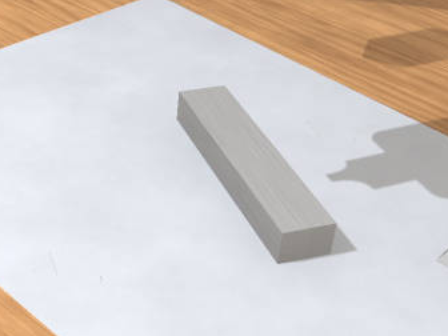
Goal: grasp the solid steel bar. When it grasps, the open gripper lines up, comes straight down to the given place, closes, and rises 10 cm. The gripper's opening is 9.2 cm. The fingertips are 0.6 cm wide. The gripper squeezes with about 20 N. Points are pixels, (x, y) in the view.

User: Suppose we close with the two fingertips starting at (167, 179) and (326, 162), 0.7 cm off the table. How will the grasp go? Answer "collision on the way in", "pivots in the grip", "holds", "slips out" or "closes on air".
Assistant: holds
